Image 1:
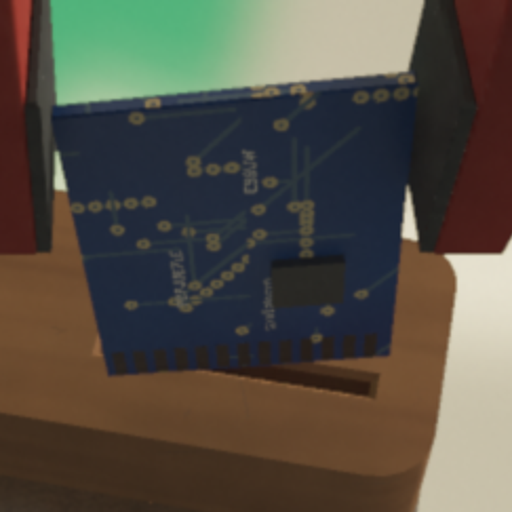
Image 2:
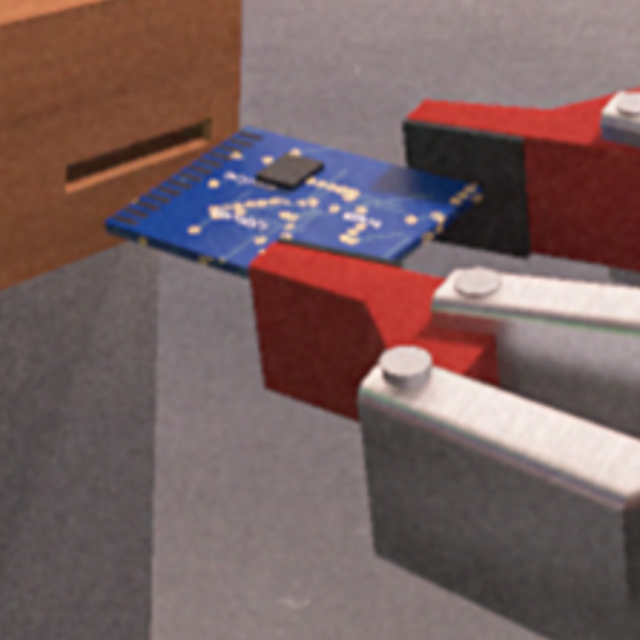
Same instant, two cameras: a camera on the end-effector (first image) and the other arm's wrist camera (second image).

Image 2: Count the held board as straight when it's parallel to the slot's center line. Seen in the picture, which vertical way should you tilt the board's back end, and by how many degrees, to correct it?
Up, 2°
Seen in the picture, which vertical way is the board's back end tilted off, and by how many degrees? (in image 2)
Down, 2°
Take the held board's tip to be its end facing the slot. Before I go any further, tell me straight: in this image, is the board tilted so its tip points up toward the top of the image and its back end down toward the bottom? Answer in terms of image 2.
Yes
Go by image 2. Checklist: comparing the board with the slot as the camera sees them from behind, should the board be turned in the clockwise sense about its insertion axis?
Yes
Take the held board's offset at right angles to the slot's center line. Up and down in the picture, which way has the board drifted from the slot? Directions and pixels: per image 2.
Down
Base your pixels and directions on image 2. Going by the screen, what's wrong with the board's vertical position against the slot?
It's low
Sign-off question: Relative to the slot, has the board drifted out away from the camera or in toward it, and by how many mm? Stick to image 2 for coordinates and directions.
Out away from the camera, 2.5 mm
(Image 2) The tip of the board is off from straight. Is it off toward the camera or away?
away
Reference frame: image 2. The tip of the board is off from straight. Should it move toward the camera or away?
toward
